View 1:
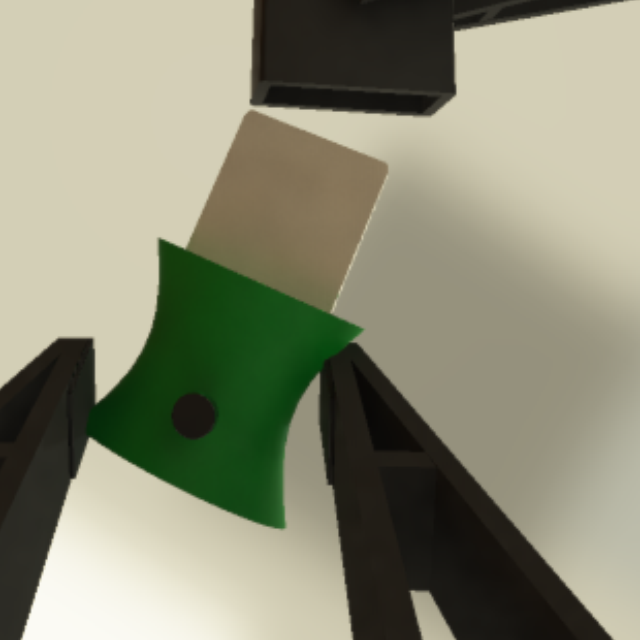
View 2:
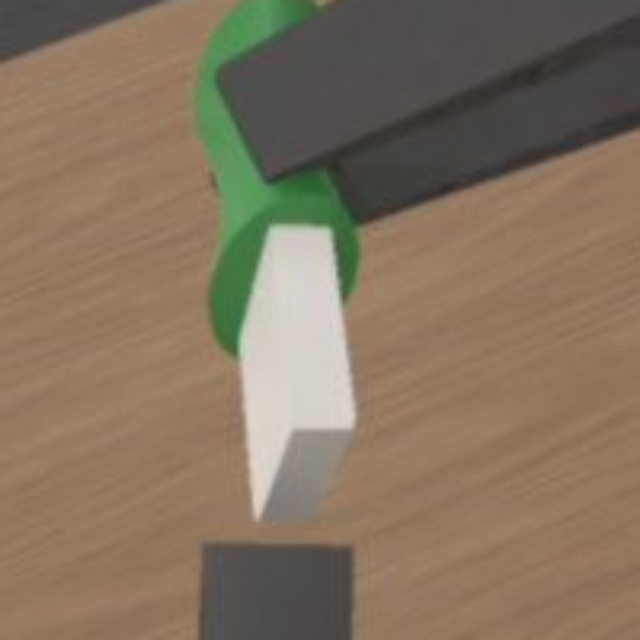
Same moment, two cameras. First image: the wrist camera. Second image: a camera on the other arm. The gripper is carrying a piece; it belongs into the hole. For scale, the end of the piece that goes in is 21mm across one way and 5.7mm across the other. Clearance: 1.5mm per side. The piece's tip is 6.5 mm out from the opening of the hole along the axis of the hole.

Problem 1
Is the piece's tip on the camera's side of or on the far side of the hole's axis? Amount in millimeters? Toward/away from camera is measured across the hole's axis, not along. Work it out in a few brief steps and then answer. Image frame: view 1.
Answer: View 1: tip at [318, 139], hole at [349, 99]
View 2: tip at [302, 478], hole at [285, 547]
Let g be the gap along the axis, d the offset away from view 1's camera, and s the offset to the right in view 1
s ≈ -4.3 mm
In view 1 it looks 5.5 mm out along the axis: 0.96 g + 0.29 d + 0.01 s = 5.5
In view 2 it looks 1.4 mm across the axis (right is positive): -0.99 d + 0.16 s = 1.4
Solving: g = 6.4 mm, d = -2.1 mm
=> 2.1 mm to the camera's side

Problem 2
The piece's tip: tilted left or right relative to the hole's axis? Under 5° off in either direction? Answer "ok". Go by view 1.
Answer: right

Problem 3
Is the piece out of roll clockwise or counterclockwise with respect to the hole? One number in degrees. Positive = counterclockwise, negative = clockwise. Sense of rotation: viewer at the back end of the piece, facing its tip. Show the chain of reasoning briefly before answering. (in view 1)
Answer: Across its tip, its midline runs from [253, 113] to [386, 166]
Matched to the hole, that would run from [253, 110] to [384, 168]
So it's rolled about 13° counterclockwise
=> 13

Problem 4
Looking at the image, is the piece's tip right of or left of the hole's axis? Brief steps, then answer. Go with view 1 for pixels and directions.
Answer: Tip at [318, 139], hole at [349, 99]
Gap along the axis ≈ 6.5 mm
Pushed straight in, it lands at [319, 95]
Its miss has a component of 30.2 px left
Scale that way ≈ 7.1 px/mm
Offset = 30.2 / 7.1 = 4.3 mm
=> left

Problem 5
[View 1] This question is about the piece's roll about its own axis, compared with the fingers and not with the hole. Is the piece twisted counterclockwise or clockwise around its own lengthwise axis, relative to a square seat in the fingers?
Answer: counterclockwise

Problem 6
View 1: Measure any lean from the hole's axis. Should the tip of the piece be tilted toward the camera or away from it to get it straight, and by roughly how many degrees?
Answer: Away from the camera, 4°

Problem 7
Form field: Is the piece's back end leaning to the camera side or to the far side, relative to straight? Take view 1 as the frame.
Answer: The back end leans 4° to the far side.
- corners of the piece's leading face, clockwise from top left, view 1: [251, 109], [387, 163], [386, 170], [255, 118]
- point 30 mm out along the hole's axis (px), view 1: [349, 314]
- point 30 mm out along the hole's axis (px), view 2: [295, 219]
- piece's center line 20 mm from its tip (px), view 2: [283, 297]
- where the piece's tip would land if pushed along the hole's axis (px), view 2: [300, 548]
